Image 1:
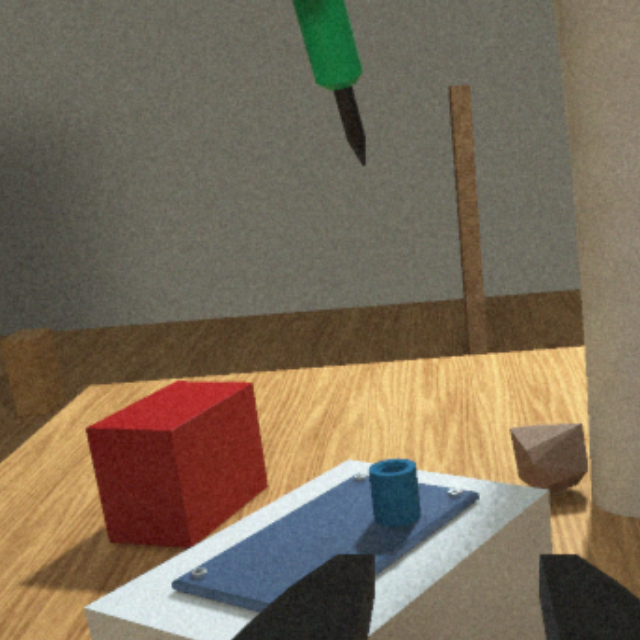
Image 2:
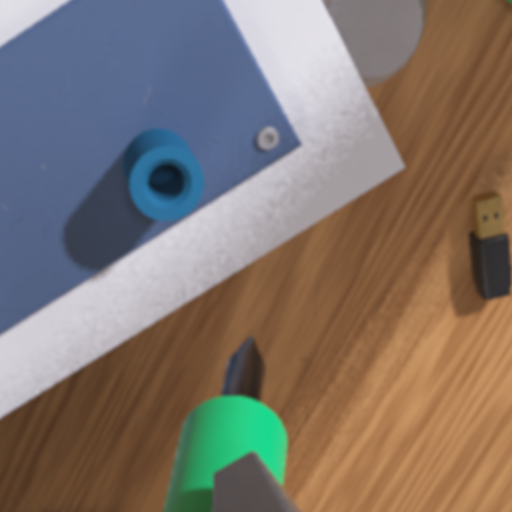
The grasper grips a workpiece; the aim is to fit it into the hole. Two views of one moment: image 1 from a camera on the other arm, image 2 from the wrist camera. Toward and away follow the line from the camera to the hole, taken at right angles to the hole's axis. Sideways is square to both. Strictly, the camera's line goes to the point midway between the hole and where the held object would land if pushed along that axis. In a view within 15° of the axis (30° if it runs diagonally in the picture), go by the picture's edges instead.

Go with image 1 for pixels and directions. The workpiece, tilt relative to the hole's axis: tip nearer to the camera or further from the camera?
further
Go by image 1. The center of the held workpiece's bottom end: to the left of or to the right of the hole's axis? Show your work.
Tip at (363, 165), hole at (392, 467)
Gap along the axis ≈ 86.5 mm
Pushed straight in, it lands at (394, 465)
Its miss has a component of 2.4 px to the right
Scale that way ≈ 3.37 px/mm
Offset = 2.4 / 3.37 = 0.7 mm
Final answer: right
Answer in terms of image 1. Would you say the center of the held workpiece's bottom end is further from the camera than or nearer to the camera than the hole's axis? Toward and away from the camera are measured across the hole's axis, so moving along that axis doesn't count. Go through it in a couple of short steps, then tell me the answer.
Image 1: tip at (363, 165), hole at (392, 467)
Image 2: tip at (251, 338), hole at (167, 183)
Let g be the gap along the axis, d the offset away from image 1's camera, and s the offset to the right in image 1
s ≈ 0.7 mm
In image 1 it looks 81.5 mm out along the axis: 0.94 g + 0.35 d = 81.5
In image 2 it looks 22.4 mm out along the axis: 0.26 g - 0.65 d + 0.72 s = 22.4
Solving: g = 86.4 mm, d = 0.9 mm
Final answer: further
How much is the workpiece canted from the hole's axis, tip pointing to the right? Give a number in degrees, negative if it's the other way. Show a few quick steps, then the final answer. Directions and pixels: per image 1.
Tip at (363, 165)
30 mm back along its center line: (332, 52)
If it were straight, that would be at (351, 46)
The difference has a component of 19.3 px to the left
At about 3.92 px/mm, that's 19.3 / 3.92 = 4.9 mm
Its rear end leans asin(4.9 / 30) = 9° that way, so its tip points to the right
Final answer: 9
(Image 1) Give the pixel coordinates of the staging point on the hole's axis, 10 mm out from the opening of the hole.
(389, 435)
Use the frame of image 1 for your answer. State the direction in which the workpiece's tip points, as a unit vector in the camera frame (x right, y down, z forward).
[0.21, 0.80, 0.57]
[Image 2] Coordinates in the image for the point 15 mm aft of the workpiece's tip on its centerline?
(240, 400)
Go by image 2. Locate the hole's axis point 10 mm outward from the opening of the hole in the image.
(173, 197)
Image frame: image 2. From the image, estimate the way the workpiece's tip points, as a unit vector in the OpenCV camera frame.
[0.14, -0.60, 0.79]
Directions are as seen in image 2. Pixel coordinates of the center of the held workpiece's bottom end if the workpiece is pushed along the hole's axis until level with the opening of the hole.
(172, 180)
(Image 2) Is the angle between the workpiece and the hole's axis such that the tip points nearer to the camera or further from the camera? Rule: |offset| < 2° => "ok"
nearer
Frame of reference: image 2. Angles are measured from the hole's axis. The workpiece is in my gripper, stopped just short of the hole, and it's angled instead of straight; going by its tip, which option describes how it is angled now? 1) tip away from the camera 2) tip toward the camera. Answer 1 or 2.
2
